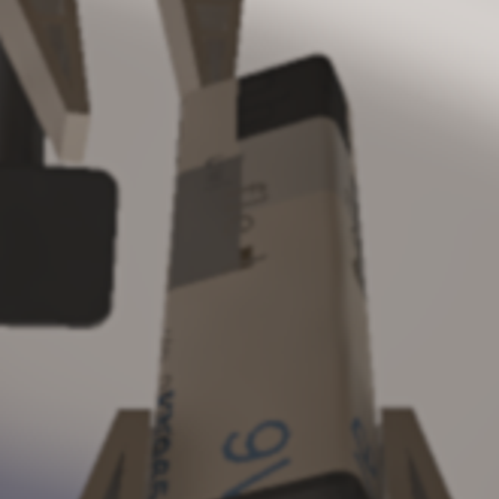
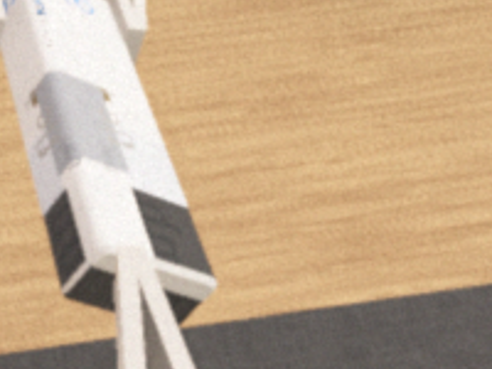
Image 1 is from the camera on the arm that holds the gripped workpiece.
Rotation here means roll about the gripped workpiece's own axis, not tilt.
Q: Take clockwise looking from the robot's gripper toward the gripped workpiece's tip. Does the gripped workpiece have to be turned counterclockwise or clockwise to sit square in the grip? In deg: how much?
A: clockwise, 21°

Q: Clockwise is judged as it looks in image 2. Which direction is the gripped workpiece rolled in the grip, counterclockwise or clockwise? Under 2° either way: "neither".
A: clockwise

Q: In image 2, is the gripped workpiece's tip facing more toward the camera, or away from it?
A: toward
